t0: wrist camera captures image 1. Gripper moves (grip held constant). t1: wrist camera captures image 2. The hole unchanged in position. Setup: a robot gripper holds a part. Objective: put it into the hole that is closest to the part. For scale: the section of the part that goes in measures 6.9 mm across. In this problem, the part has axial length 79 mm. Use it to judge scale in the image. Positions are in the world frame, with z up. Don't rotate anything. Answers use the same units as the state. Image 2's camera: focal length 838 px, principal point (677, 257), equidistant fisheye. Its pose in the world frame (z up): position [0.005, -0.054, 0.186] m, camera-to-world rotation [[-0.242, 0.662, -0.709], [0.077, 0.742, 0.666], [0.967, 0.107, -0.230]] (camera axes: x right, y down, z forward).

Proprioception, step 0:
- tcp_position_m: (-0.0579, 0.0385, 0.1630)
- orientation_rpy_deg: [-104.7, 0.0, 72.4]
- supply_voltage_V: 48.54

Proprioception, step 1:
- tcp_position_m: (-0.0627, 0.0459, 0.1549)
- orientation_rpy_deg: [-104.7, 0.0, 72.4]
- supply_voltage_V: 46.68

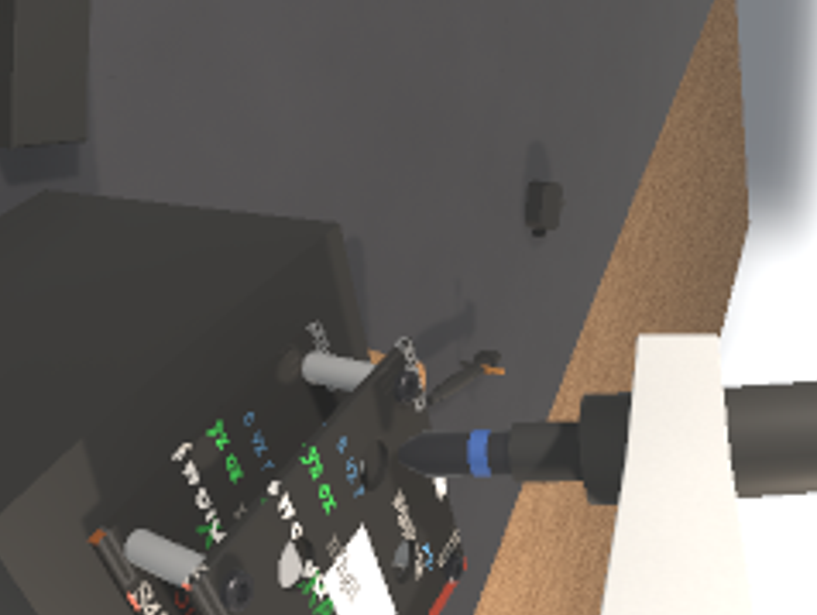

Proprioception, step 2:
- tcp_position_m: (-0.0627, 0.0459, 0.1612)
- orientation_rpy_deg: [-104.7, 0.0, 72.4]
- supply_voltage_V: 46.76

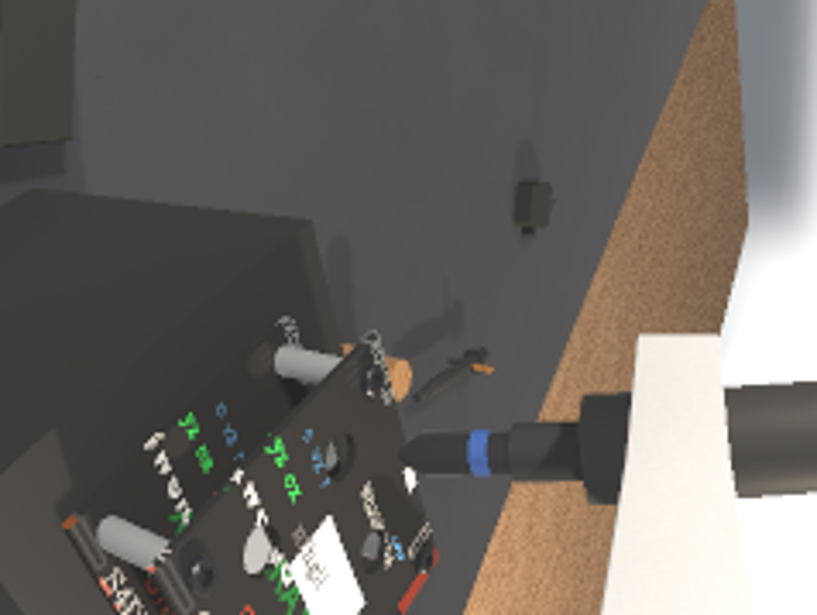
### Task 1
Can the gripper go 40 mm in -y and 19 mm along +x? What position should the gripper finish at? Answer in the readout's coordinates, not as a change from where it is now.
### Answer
(-0.0437, 0.0059, 0.1612)
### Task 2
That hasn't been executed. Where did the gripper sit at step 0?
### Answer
(-0.0579, 0.0385, 0.1630)
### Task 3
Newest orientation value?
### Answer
[-104.7, 0.0, 72.4]
